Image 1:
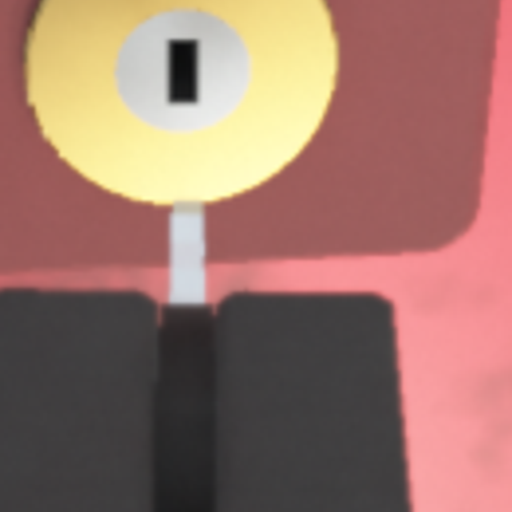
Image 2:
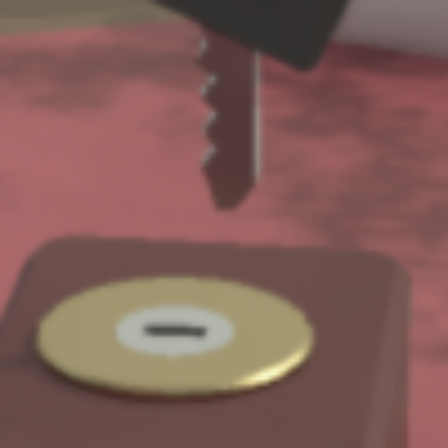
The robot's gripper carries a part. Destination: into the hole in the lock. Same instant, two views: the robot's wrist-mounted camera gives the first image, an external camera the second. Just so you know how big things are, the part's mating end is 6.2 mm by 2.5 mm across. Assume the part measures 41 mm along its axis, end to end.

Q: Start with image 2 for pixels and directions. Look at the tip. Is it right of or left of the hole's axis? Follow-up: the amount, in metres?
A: 0.0053 m right

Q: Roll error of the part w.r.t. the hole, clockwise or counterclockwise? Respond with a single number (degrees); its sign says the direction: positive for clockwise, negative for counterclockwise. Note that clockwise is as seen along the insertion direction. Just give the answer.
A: +0.9

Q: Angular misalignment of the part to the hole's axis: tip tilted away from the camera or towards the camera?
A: away

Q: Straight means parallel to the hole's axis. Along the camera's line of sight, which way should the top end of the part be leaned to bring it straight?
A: Away from the camera

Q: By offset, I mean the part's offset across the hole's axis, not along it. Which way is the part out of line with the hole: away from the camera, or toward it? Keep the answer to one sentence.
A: It is out of line toward the camera.

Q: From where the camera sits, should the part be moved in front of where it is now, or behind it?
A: behind

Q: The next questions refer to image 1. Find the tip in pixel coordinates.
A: (188,208)

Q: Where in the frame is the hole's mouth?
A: (183,71)

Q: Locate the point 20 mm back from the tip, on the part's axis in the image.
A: (186,356)

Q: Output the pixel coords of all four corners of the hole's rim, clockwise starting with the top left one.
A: (167,39), (198,38), (198,103), (168,104)

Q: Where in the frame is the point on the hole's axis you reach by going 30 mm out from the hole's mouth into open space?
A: (214,255)

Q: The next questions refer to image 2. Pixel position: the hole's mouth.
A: (174,331)

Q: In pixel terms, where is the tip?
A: (226,205)

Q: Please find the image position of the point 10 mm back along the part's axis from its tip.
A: (226,116)

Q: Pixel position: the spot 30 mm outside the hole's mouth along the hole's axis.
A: (174,56)

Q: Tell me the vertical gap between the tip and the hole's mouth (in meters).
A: 0.0146

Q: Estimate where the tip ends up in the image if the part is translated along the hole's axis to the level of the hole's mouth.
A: (226,336)

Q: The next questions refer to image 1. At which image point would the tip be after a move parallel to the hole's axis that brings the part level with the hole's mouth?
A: (175,125)
